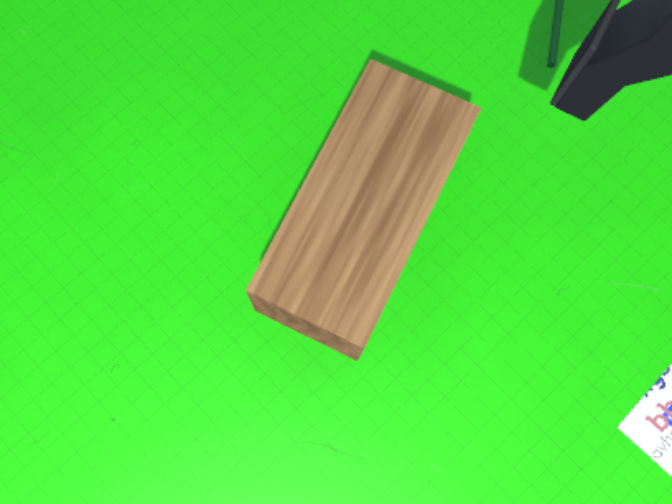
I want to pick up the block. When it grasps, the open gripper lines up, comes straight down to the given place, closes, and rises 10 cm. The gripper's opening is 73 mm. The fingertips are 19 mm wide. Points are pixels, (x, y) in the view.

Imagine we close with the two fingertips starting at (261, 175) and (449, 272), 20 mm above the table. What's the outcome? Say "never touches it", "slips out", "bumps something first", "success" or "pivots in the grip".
success
